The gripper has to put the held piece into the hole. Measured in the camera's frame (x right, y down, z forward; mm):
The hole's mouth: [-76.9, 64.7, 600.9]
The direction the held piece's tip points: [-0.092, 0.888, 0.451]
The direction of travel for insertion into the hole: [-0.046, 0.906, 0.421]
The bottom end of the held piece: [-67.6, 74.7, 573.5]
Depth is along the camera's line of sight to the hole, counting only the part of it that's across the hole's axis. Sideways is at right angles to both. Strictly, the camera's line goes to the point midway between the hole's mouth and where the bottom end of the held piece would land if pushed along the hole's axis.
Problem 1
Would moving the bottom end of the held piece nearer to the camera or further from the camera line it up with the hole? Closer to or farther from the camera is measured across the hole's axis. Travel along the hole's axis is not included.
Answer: further
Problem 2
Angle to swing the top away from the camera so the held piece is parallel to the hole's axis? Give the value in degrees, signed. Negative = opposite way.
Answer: +2
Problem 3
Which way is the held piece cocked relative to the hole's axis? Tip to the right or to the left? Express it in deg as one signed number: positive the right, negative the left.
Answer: -2
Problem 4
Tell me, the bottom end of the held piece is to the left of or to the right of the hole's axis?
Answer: right
